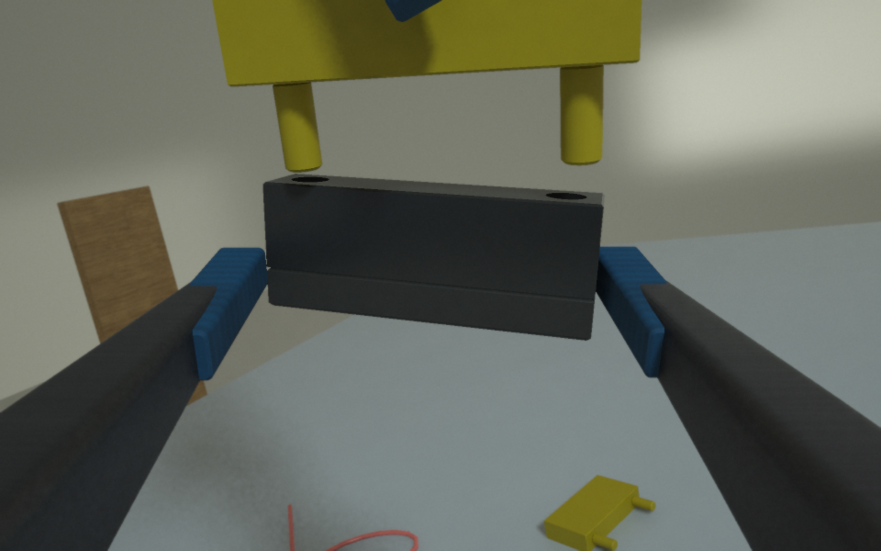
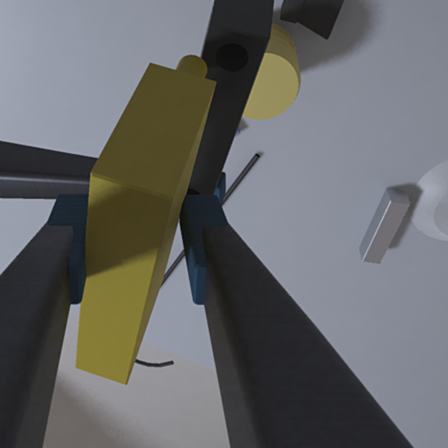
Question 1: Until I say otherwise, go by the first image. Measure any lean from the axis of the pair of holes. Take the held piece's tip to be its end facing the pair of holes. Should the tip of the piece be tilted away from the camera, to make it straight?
No
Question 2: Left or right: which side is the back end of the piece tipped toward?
Left
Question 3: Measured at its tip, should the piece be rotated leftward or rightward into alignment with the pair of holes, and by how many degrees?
Leftward, 6°
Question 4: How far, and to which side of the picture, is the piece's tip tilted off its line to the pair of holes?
6° to the right
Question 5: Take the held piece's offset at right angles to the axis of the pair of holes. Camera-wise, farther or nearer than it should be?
Nearer
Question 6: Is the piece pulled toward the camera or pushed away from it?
pulled
